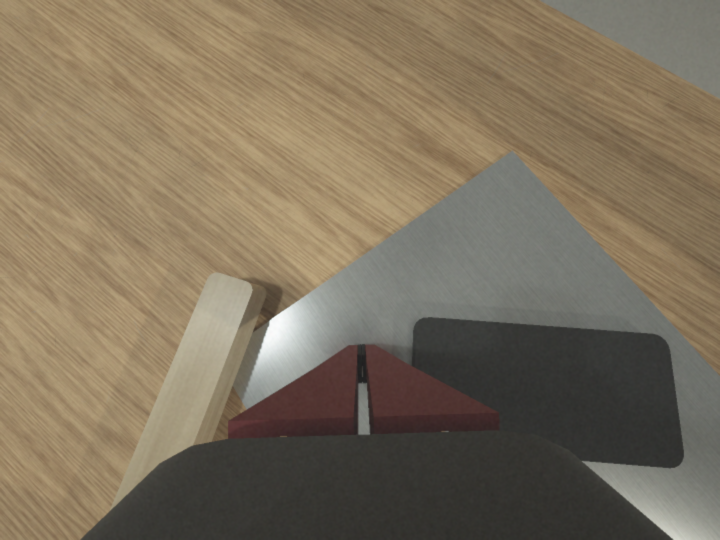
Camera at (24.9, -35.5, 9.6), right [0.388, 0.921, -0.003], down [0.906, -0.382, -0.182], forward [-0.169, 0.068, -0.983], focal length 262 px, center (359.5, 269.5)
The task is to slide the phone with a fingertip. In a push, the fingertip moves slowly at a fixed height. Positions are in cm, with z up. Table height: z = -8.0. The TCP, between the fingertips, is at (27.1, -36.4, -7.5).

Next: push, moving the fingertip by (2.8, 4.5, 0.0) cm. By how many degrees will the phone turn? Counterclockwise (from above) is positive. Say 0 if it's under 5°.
0

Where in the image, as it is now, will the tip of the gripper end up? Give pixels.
(446, 370)

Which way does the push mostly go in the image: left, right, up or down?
right

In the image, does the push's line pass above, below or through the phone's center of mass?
Through it
